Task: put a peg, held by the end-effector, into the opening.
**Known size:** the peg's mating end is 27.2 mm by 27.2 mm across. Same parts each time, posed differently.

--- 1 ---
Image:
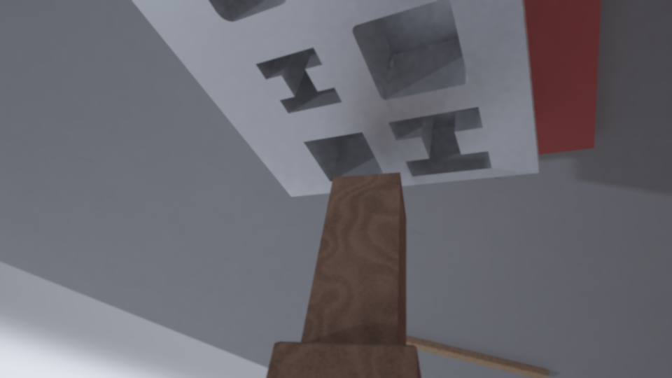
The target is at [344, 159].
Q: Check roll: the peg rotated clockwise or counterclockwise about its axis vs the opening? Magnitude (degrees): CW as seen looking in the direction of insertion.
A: clockwise, 11°
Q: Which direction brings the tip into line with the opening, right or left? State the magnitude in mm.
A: left, 14.9 mm
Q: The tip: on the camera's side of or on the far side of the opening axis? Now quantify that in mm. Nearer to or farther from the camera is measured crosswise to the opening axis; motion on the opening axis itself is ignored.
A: far side, 4.1 mm
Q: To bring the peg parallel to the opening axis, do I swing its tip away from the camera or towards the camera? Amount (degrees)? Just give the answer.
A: towards, 10°
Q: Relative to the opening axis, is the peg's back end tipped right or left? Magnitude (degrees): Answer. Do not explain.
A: right, 4°
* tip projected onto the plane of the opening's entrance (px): [376, 172]
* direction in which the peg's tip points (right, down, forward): [0.13, -0.69, 0.71]

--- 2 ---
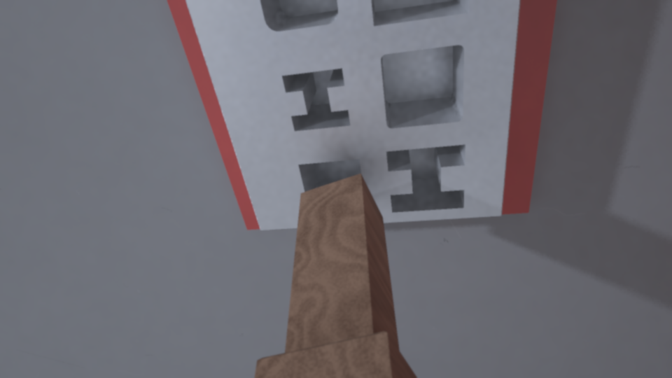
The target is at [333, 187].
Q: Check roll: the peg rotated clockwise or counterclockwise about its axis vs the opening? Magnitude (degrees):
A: counterclockwise, 14°
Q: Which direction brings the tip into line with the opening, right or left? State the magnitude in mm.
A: left, 5.5 mm
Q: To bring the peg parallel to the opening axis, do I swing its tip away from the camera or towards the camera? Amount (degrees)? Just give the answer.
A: away, 7°
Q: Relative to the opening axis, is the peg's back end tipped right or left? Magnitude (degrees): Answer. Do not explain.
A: right, 6°
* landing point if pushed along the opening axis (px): [345, 188]
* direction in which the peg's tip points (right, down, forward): [0.00, -0.66, 0.75]

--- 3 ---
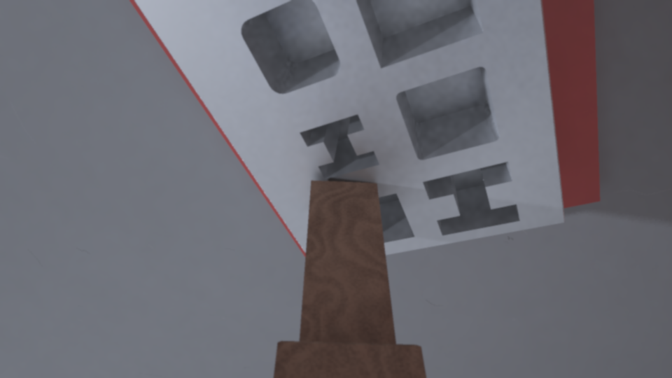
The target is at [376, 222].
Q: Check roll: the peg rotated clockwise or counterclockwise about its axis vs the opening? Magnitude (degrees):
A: clockwise, 27°
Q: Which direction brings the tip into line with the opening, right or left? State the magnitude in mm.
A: right, 15.8 mm
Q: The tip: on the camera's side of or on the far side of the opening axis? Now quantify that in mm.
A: camera's side, 9.5 mm
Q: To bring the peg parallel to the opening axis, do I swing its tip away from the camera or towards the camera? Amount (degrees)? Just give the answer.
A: 0°
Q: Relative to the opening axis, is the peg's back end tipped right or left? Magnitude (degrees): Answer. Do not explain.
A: right, 7°
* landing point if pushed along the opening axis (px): [342, 203]
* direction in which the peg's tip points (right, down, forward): [0.00, -0.66, 0.75]

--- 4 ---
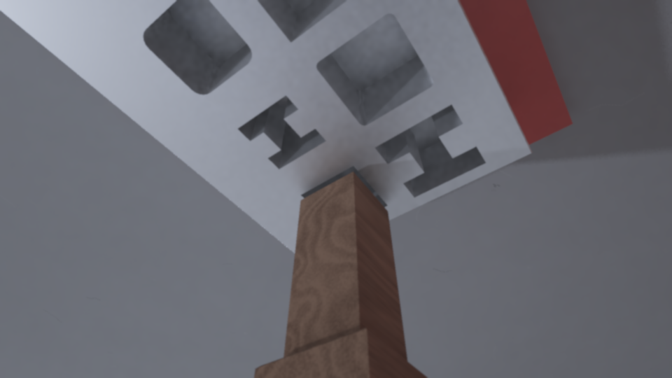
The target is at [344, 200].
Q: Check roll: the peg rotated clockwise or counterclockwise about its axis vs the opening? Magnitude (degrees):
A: 0°
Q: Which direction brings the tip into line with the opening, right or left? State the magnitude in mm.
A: right, 0.1 mm
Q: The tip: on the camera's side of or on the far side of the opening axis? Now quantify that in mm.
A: far side, 0.1 mm
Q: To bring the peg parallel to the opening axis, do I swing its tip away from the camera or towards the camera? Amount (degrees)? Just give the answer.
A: 0°
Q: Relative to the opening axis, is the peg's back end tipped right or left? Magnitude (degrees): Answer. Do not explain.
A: 0°
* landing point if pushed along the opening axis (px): [344, 200]
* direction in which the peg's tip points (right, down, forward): [0.01, -0.65, 0.76]

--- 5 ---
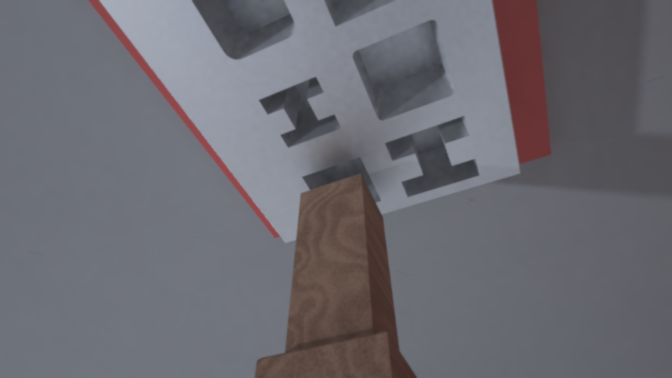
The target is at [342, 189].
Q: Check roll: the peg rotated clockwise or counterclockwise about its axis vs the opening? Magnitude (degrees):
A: 0°
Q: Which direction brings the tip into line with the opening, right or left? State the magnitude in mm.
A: 0.0 mm
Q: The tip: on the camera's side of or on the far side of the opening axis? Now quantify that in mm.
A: 0.0 mm
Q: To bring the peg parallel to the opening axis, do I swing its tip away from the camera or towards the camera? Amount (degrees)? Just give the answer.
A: 0°
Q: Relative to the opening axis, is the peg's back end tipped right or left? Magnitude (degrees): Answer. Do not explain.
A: 0°
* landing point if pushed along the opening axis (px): [342, 189]
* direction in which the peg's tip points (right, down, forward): [0.00, -0.66, 0.75]

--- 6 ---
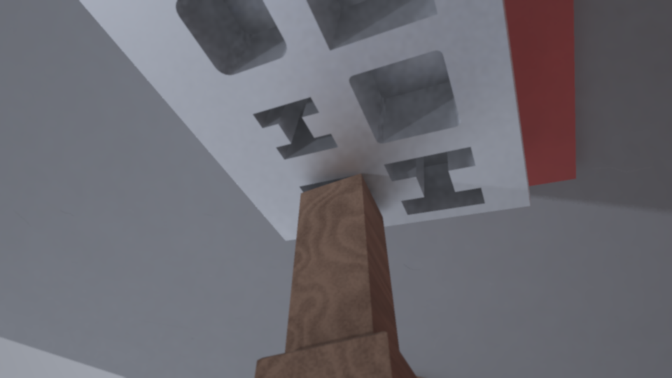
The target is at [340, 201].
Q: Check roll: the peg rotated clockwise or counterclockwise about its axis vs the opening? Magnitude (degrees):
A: 0°
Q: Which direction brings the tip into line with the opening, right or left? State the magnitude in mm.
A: left, 1.3 mm
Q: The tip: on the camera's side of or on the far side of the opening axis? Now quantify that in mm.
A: camera's side, 1.7 mm
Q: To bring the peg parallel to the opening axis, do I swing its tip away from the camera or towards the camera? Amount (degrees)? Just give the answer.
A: towards, 8°
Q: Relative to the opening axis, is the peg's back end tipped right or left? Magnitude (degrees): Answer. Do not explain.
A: right, 7°
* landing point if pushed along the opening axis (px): [343, 199]
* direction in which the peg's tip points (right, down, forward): [0.00, -0.66, 0.75]

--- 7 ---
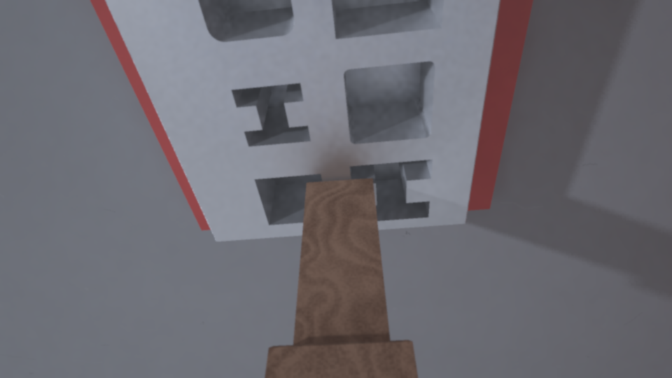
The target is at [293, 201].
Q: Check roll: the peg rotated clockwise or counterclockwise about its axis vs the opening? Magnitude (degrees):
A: clockwise, 1°
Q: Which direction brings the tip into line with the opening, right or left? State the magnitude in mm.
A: left, 21.0 mm
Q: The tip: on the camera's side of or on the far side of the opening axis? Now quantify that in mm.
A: 0.0 mm
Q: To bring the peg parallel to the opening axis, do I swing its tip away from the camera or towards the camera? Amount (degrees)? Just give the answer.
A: 0°
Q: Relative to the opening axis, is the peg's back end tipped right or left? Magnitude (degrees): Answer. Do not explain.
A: 0°
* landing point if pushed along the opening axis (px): [342, 203]
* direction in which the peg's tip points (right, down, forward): [0.00, -0.66, 0.75]

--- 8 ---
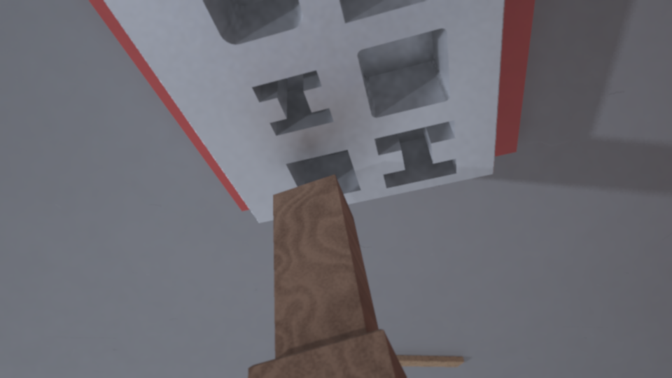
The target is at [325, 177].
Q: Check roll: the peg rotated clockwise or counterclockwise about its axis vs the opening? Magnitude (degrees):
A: counterclockwise, 3°
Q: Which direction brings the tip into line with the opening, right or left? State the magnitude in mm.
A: right, 5.1 mm
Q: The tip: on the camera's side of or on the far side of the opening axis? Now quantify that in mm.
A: far side, 2.2 mm
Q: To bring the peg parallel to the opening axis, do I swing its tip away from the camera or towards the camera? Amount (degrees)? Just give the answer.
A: towards, 8°
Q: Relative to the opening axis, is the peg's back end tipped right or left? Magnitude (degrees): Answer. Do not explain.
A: right, 4°
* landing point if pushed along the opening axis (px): [314, 181]
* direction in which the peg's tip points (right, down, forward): [-0.13, -0.65, 0.75]
